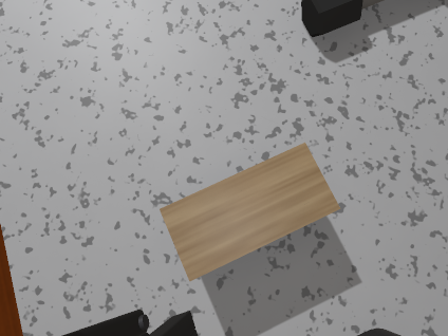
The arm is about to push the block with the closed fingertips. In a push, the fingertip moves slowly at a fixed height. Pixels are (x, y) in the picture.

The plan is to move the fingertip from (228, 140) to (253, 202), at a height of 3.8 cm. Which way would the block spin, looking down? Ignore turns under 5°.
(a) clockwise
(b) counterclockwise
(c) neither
a
